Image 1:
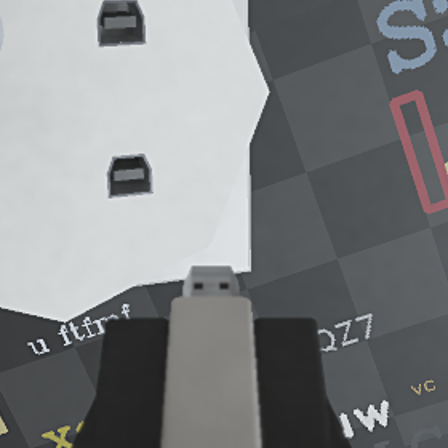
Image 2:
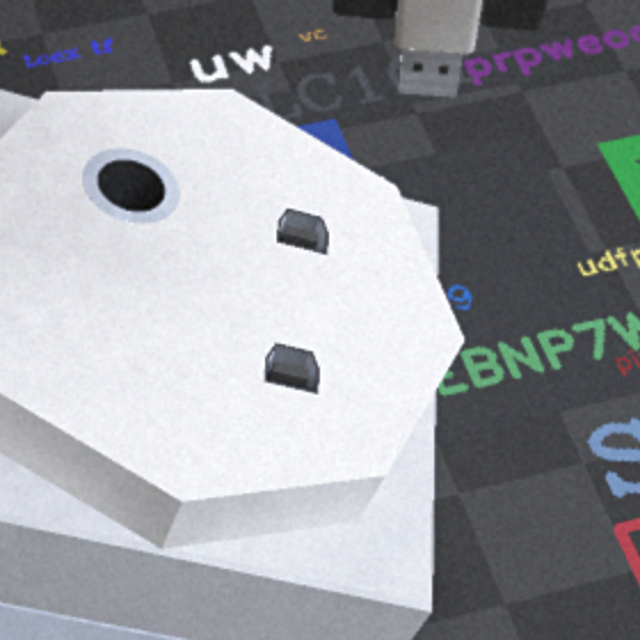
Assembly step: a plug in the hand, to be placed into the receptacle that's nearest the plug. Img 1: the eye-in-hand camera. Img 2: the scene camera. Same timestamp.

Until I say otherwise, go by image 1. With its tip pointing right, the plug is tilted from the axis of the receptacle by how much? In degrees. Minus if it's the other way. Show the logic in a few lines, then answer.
Tip at [211, 285]
30 mm back along its center line: [211, 428]
If it were straight, that would be at [280, 383]
The difference has a component of 65.5 px left
At about 8.31 px/mm, that's 65.5 / 8.31 = 7.9 mm
Its rear end leans asin(7.9 / 30) = 15° that way, so its tip points right
Answer: 15
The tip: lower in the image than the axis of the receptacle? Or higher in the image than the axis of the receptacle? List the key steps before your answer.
Tip at [211, 285], receptacle at [129, 175]
Gap along the axis ≈ 66.0 mm
Pushed straight in, it lands at [129, 169]
Its miss has a component of 5.8 px up in the image
Scale that way ≈ 4.48 px/mm
Offset = 5.8 / 4.48 = 1.3 mm
Answer: higher
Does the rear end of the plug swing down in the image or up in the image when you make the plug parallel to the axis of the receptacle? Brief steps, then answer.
Tip at [211, 285]
30 mm back along its center line: [211, 428]
If it were straight, that would be at [280, 383]
The difference has a component of 42.1 px down in the image
At about 7.6 px/mm, that's 42.1 / 7.6 = 5.5 mm
Its rear end leans asin(5.5 / 30) = 11° that way, so its tip points up in the image
Answer: up
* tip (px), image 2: [428, 75]
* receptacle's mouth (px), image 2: [292, 367]
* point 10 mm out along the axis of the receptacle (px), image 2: [309, 331]
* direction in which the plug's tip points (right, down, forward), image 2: [-0.01, 0.38, 0.92]
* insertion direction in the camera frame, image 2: [-0.29, 0.50, 0.81]
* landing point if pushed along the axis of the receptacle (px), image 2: [292, 361]
